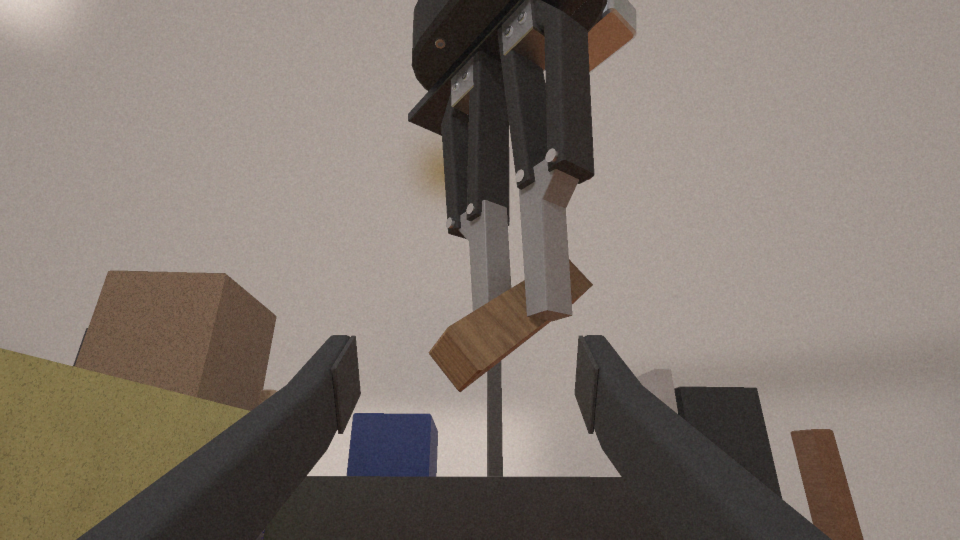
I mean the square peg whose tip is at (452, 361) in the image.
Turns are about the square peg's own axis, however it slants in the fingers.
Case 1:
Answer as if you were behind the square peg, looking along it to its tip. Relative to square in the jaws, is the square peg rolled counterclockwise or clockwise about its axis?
Clockwise
